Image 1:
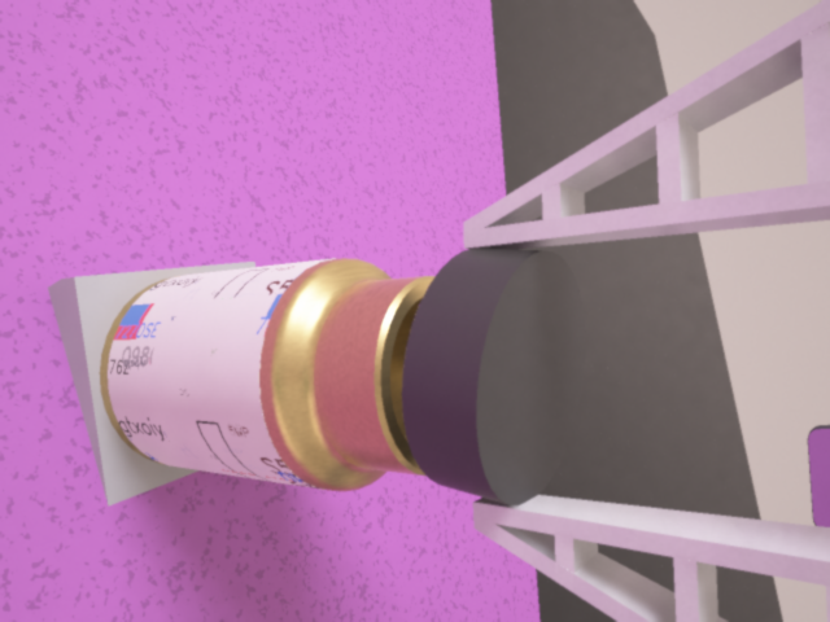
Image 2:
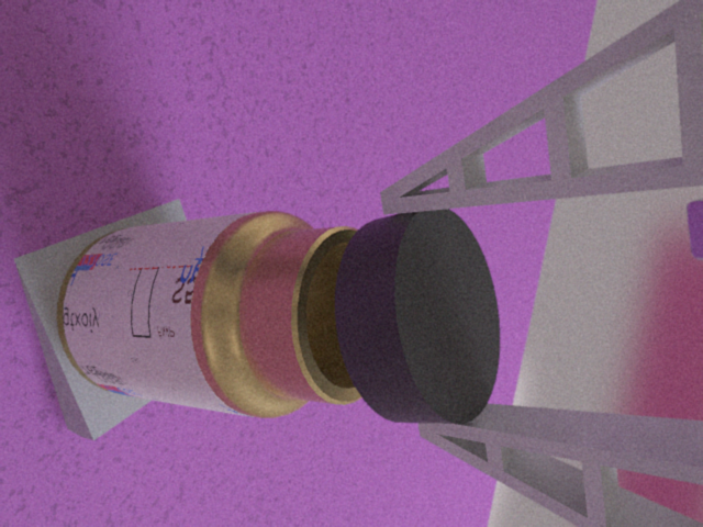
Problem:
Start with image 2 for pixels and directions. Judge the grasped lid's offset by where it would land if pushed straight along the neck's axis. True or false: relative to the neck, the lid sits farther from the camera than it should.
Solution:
True
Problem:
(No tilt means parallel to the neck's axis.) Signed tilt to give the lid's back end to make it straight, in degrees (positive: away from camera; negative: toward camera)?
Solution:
+3°
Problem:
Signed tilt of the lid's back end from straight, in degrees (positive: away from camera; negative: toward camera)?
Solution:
-3°
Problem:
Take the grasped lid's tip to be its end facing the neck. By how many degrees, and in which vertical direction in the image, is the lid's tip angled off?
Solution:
7° down
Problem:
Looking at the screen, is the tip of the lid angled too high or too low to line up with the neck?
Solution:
Too low
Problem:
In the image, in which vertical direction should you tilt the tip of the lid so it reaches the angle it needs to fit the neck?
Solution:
Up
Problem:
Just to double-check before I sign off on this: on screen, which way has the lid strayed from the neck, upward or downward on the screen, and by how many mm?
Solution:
Downward, 1 mm
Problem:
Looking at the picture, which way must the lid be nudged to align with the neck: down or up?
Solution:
Up
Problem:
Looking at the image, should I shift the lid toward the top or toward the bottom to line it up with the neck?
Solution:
Shift it toward the top of the image.
